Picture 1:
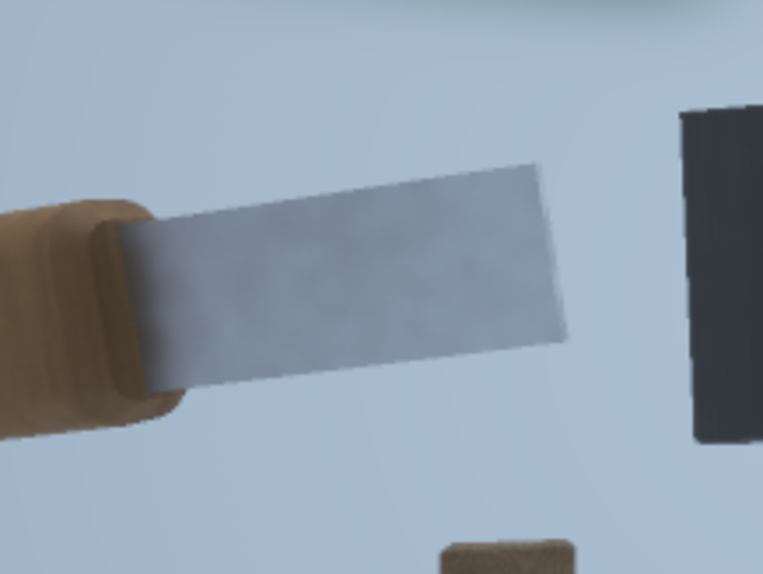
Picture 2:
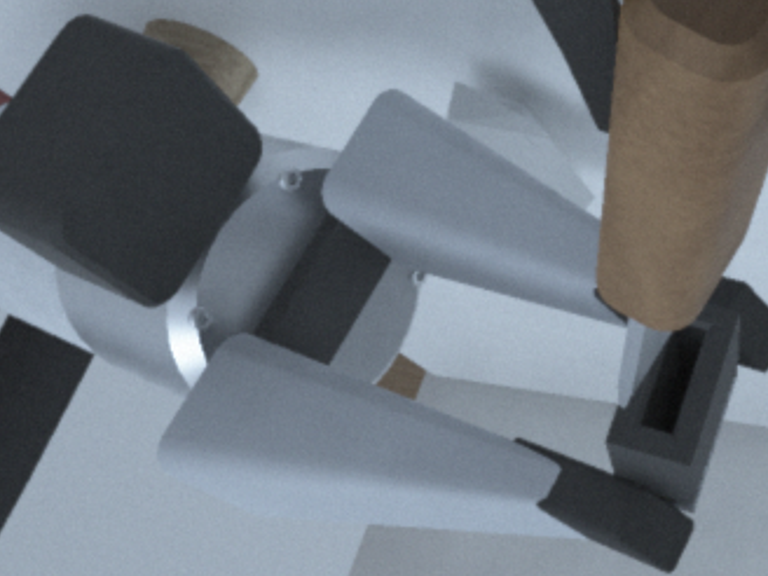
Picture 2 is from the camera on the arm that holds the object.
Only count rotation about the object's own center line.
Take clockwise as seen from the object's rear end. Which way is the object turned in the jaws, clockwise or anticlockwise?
Clockwise

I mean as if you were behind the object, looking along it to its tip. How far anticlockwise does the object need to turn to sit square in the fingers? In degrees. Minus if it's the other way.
29

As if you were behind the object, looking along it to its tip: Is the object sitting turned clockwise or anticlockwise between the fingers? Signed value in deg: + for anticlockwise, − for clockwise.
-29
